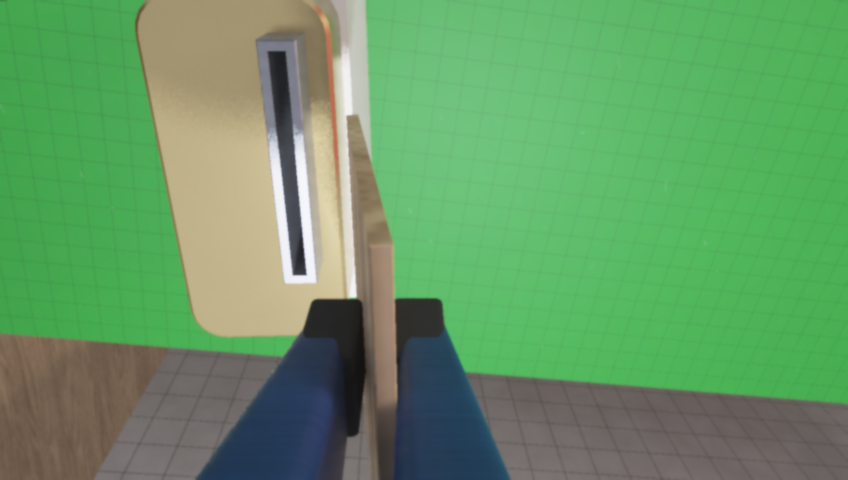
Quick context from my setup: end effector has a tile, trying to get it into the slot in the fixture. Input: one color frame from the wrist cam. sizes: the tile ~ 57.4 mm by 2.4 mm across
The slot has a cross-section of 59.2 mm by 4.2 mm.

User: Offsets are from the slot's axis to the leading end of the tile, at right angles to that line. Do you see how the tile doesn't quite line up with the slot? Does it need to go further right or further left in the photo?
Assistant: It needs to go further left.

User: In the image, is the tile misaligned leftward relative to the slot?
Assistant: No

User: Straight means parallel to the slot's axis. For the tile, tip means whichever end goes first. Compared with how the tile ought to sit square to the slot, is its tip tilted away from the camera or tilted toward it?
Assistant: Away from the camera

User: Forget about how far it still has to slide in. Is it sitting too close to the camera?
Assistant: No

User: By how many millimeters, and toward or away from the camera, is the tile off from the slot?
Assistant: 1 mm away from the camera.

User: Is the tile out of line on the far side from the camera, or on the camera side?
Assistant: On the far side from the camera, 1 mm.

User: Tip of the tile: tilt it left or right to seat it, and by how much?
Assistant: Right by 5°

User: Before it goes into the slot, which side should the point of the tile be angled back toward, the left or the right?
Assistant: It should be angled back toward the right.

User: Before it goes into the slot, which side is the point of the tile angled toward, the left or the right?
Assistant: It's angled toward the left.
